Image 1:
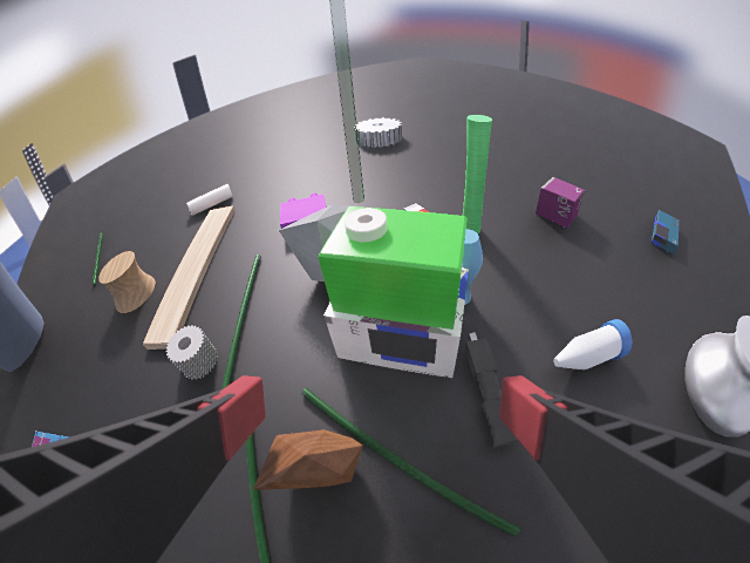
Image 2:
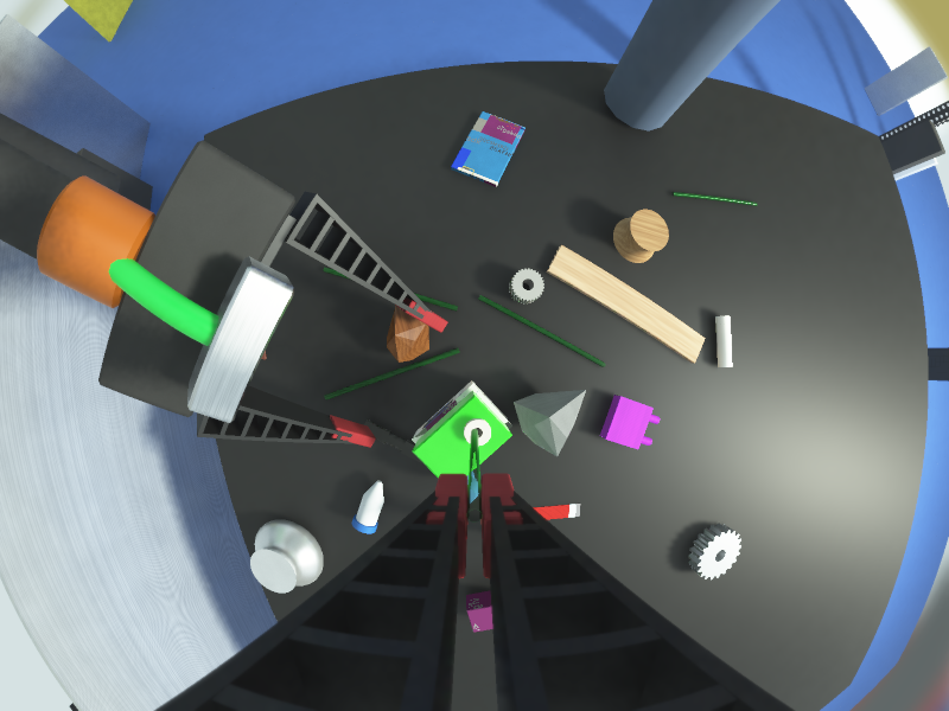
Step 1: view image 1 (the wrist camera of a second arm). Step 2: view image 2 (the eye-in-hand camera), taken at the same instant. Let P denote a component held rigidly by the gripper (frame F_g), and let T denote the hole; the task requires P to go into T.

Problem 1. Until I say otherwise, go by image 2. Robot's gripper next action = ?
Move the component 2.2 mm to the right and 2.6 mm toward the bottom of the picture. Then guide it straight in.
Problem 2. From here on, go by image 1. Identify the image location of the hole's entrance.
(365, 219)
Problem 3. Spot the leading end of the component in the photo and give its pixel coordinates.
(358, 200)
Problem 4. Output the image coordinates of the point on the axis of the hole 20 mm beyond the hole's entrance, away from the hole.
(359, 174)
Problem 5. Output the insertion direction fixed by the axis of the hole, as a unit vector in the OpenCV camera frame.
[0.08, 0.72, 0.69]
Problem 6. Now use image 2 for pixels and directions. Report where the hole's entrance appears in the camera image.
(477, 432)
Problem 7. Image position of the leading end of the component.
(474, 432)
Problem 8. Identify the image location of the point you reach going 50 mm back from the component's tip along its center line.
(474, 454)
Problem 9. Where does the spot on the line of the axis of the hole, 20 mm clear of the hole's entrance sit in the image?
(479, 440)
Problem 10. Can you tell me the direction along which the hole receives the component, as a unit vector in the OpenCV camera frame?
[-0.03, 0.00, 1.00]
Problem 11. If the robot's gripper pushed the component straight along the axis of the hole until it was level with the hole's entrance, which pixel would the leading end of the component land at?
(473, 428)
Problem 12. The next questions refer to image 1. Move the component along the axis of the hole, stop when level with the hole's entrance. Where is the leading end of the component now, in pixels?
(362, 223)
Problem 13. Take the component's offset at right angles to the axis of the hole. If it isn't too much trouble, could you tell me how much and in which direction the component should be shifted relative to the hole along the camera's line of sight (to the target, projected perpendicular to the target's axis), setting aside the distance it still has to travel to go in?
3.2 mm away from the camera
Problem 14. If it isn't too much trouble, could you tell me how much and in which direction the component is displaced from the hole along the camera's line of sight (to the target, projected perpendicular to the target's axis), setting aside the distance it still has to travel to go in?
3.2 mm toward the camera
